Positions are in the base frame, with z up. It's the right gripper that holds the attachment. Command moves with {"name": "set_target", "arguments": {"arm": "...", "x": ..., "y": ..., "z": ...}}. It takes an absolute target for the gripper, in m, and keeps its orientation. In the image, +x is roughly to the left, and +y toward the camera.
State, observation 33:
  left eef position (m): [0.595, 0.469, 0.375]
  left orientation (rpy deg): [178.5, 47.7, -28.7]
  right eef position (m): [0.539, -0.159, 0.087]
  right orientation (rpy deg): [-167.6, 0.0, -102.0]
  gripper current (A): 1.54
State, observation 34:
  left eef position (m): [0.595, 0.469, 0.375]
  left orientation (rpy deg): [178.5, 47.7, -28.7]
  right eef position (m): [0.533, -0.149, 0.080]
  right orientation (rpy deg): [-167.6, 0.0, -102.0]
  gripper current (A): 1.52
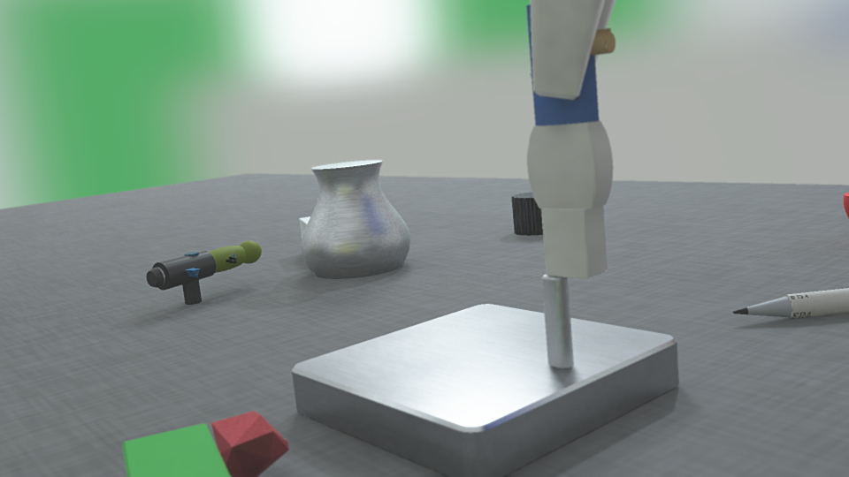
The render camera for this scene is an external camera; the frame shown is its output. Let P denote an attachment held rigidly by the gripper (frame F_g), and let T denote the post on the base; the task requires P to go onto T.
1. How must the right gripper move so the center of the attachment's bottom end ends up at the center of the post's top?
{"name": "set_target", "arguments": {"arm": "right", "x": 0.538, "y": -0.149, "z": 0.080}}
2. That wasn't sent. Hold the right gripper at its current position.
{"name": "set_target", "arguments": {"arm": "right", "x": 0.533, "y": -0.149, "z": 0.080}}
